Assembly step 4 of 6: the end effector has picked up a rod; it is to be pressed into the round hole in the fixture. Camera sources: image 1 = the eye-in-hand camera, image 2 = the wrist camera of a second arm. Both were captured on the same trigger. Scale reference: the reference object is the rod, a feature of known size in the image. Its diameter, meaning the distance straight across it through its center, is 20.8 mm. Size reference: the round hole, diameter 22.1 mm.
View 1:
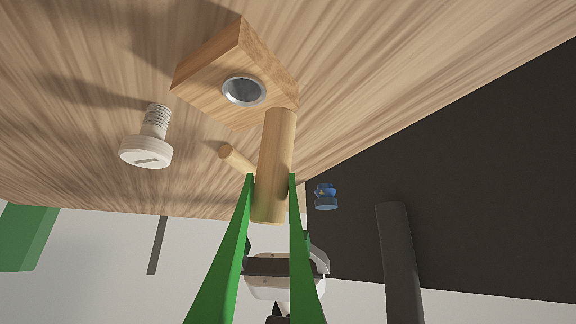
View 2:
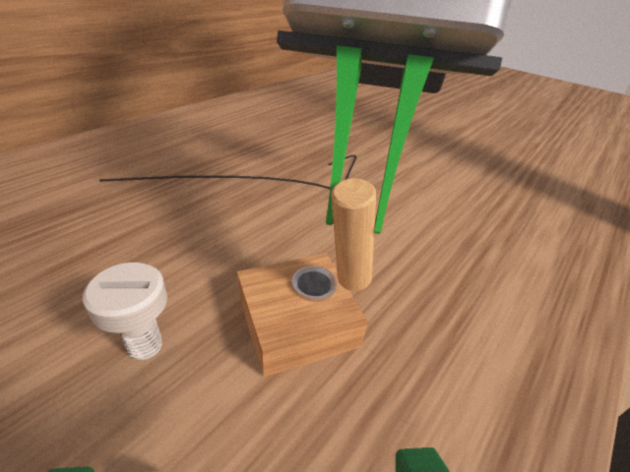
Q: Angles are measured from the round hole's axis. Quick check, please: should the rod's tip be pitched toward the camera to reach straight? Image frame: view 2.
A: Yes
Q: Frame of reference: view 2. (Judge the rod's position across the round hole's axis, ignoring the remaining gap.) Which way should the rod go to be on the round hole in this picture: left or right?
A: left
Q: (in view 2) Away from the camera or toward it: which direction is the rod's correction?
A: Away from the camera.
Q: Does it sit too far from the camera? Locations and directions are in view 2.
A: No.
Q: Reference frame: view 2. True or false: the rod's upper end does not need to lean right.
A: false
